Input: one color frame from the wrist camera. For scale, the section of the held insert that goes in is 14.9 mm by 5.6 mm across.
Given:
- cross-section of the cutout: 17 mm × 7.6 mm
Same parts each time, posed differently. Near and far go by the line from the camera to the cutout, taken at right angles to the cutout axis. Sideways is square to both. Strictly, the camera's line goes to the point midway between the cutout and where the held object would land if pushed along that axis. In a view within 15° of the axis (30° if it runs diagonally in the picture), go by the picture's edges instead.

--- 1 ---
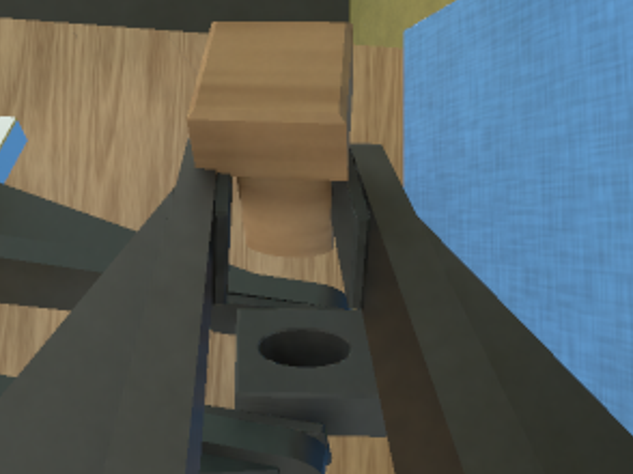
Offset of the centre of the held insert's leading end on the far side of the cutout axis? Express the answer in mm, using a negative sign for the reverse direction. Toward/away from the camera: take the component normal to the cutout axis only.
3

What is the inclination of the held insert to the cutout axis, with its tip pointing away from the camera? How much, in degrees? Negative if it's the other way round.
-2

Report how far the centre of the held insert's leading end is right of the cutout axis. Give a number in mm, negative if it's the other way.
-3

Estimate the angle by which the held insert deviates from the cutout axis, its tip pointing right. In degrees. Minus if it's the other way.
4
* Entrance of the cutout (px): (304, 347)

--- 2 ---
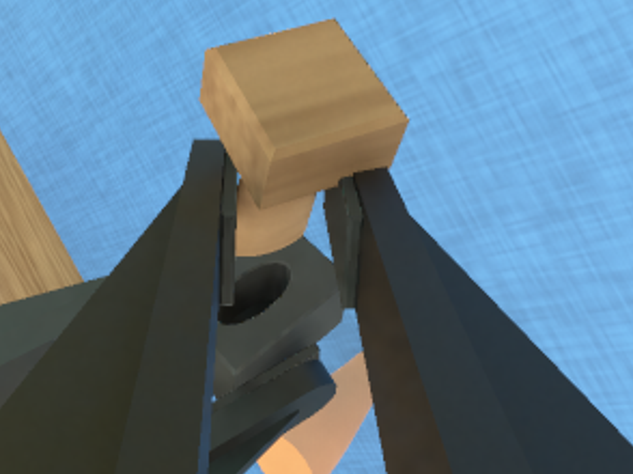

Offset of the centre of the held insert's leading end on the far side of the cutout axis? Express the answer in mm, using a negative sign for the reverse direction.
2

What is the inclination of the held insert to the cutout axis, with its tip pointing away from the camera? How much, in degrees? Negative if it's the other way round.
1

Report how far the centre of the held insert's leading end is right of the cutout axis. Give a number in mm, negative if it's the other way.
1

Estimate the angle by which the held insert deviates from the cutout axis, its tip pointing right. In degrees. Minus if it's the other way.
-4
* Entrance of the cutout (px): (253, 291)

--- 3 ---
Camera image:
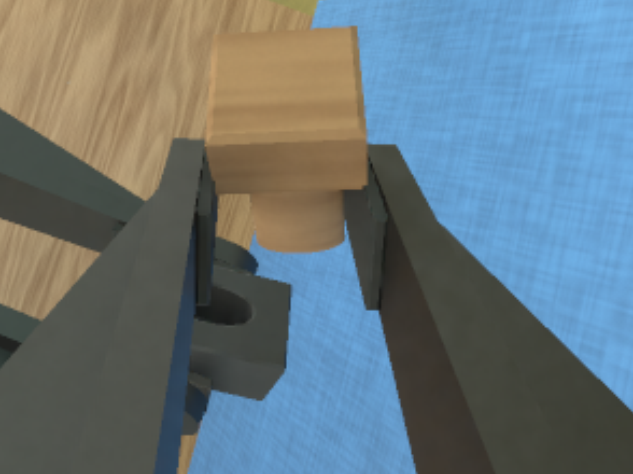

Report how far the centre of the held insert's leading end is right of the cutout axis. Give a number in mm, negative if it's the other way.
8

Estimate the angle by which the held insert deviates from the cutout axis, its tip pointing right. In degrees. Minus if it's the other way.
20
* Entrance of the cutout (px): (210, 302)

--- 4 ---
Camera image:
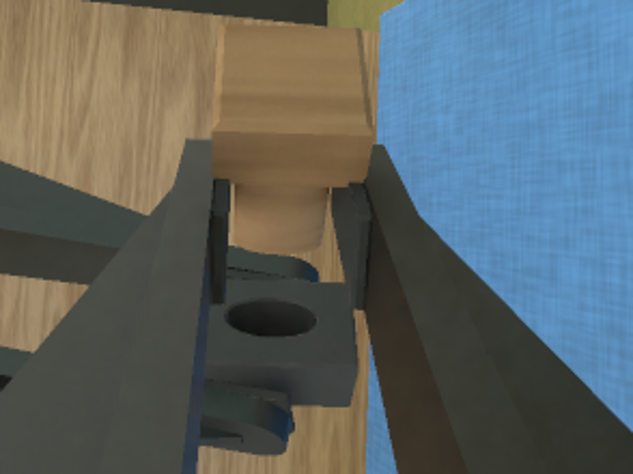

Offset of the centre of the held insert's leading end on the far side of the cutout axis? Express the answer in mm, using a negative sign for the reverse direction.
0

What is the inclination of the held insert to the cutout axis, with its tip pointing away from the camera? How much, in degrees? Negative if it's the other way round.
0

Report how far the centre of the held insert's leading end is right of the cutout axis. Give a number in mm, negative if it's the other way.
0

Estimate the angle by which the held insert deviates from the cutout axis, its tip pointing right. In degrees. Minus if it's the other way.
0
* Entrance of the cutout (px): (271, 317)

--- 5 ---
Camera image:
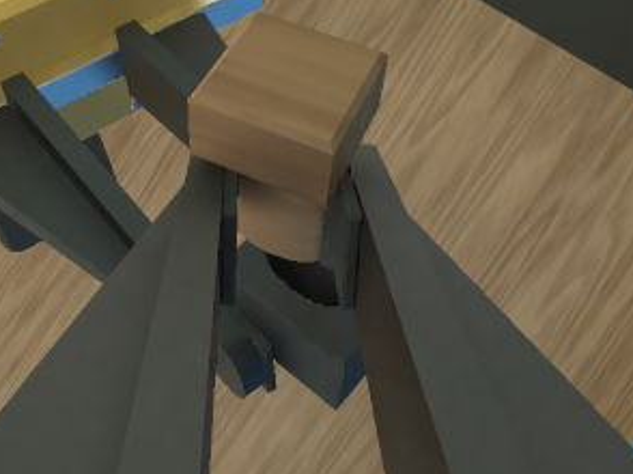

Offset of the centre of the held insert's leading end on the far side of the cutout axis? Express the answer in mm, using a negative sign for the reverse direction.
-2

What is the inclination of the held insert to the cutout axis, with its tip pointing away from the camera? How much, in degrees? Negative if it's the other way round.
0

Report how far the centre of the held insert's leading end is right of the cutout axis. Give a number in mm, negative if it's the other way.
-5

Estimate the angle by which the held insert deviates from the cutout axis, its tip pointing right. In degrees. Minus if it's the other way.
0
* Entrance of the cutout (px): (305, 273)

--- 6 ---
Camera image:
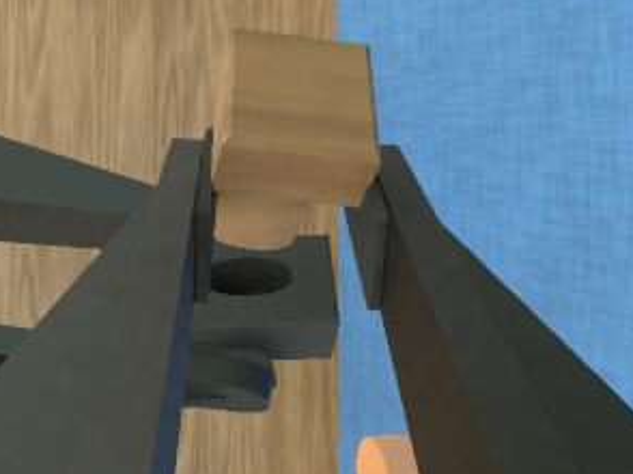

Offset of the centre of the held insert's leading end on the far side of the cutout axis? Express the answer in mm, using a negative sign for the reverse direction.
0

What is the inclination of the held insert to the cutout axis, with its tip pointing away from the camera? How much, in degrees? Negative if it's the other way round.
-1

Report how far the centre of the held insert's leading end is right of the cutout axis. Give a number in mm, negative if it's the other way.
0

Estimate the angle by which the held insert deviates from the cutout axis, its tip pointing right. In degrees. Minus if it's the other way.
-8
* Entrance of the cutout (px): (247, 275)

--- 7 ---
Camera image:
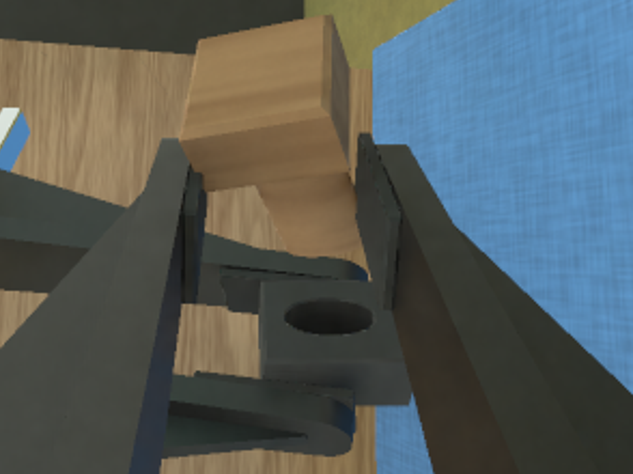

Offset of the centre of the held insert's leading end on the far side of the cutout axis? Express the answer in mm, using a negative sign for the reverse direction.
-4

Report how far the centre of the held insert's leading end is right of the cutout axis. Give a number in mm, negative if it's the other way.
-2

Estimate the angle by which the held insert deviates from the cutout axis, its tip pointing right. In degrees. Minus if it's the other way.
19
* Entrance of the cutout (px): (330, 316)

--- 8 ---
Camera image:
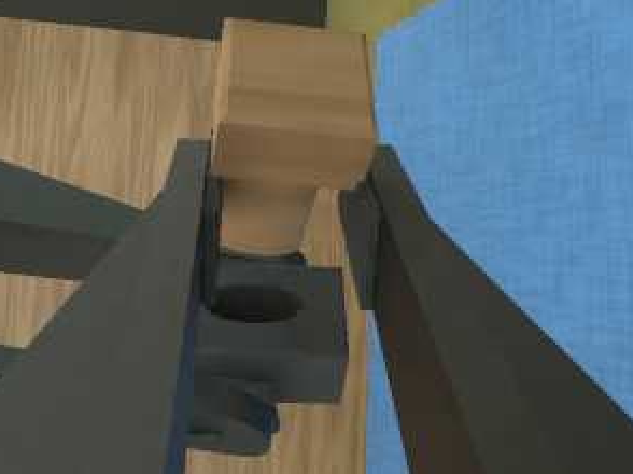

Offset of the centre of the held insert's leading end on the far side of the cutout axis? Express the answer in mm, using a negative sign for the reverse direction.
5

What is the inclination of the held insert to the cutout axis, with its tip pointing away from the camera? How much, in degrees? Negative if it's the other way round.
2

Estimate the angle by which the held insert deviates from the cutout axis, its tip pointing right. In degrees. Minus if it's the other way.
-6
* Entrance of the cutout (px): (253, 302)
